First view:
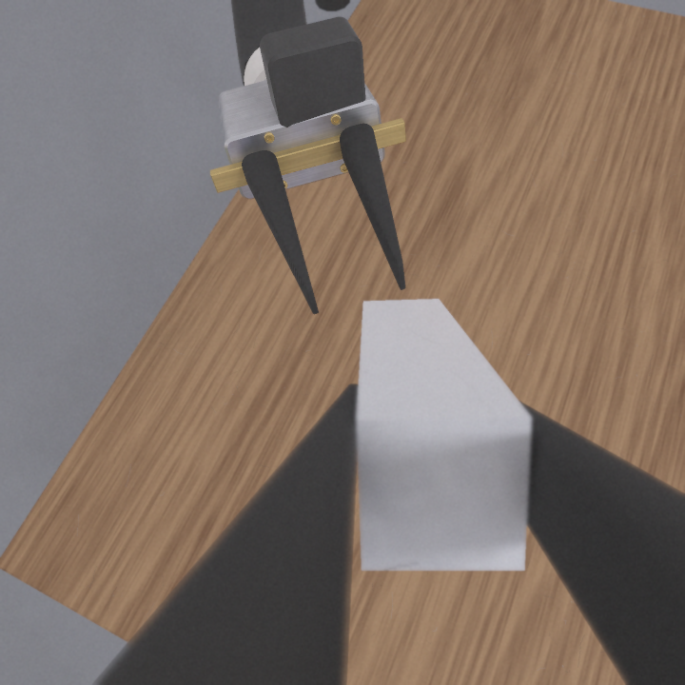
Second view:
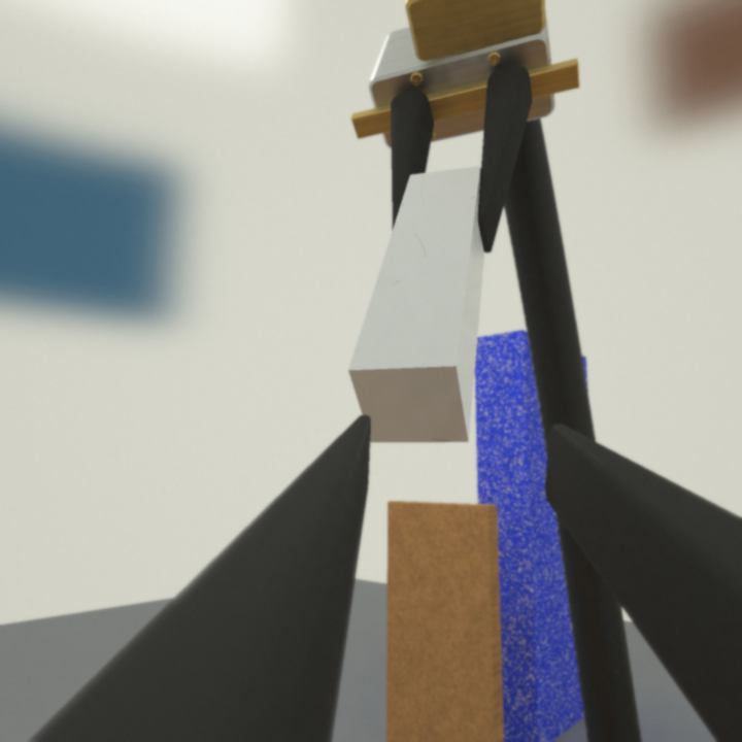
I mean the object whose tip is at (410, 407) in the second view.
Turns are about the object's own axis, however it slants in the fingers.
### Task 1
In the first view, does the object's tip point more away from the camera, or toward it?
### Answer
away

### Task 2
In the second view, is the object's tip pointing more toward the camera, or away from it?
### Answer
toward
